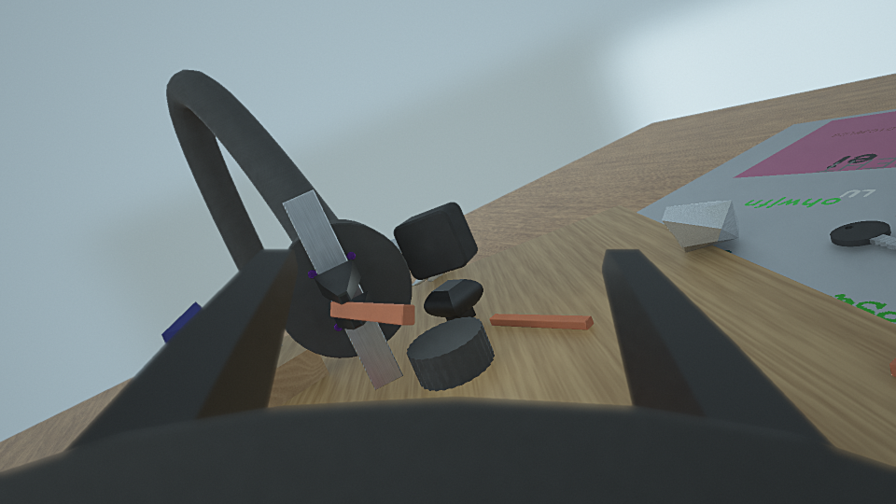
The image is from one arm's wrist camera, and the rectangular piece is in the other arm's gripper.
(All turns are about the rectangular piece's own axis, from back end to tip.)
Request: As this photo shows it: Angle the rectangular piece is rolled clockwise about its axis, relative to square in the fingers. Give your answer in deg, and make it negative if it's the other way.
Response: 29
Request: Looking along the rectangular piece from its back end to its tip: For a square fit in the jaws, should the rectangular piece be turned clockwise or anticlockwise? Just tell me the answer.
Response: clockwise
